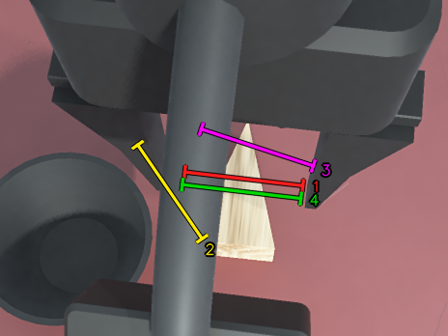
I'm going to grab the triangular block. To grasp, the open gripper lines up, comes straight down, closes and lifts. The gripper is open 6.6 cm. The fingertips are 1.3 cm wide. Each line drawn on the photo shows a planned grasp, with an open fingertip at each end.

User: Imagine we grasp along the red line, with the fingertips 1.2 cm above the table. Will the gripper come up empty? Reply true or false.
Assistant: false
